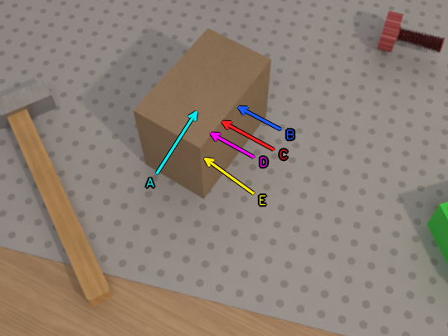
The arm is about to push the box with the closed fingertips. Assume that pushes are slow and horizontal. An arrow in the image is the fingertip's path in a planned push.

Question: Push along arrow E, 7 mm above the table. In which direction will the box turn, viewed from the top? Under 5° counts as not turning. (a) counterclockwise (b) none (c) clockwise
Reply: c
